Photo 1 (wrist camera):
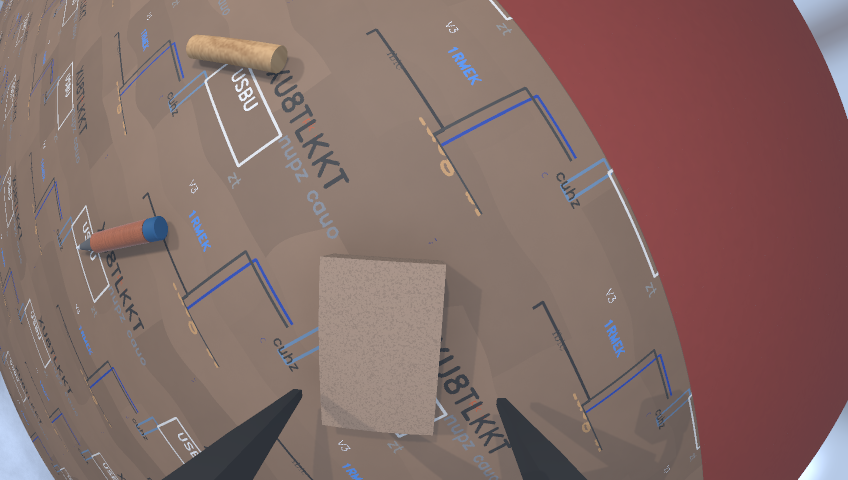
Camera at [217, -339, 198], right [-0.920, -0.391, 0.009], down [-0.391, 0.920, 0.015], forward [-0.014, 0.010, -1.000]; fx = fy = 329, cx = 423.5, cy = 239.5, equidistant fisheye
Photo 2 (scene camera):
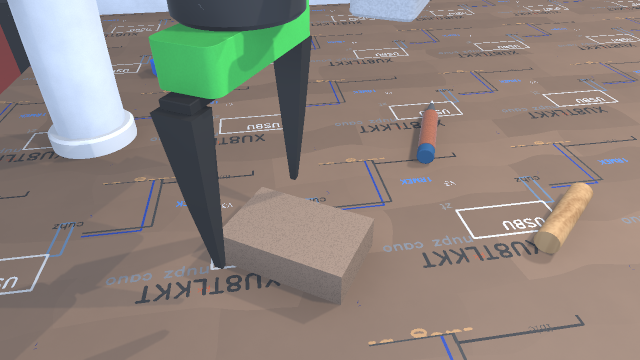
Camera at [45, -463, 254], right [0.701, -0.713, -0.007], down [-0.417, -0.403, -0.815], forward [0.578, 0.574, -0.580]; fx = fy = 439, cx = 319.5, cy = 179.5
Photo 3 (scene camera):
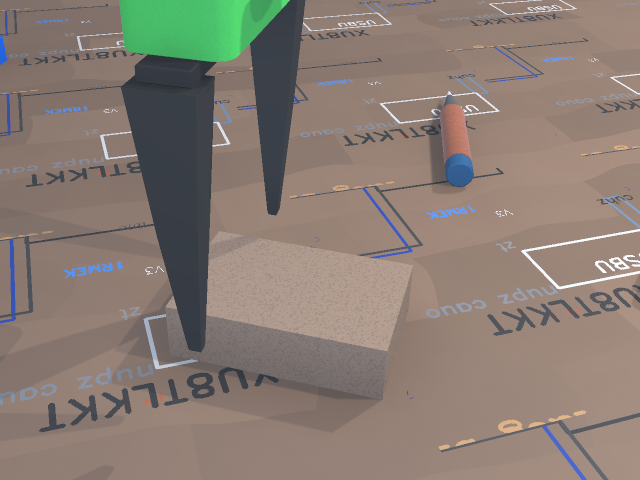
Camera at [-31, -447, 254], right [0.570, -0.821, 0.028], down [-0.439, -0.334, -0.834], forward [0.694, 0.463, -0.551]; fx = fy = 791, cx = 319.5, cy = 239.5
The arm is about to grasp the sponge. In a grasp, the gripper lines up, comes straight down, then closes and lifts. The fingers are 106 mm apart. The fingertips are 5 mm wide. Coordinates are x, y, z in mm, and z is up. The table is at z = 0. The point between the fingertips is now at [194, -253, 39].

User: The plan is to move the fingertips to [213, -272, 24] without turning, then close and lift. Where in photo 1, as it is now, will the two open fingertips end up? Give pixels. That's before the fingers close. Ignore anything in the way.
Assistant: [291, 341] and [476, 350]

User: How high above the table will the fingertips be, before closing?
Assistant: 24 mm

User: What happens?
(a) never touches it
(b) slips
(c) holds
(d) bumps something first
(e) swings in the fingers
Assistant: c

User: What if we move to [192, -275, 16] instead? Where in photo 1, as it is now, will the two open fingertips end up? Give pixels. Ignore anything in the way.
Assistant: [328, 348] and [507, 353]

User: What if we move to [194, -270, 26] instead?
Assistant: [317, 360] and [504, 366]

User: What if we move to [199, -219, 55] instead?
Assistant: [270, 444] and [463, 461]
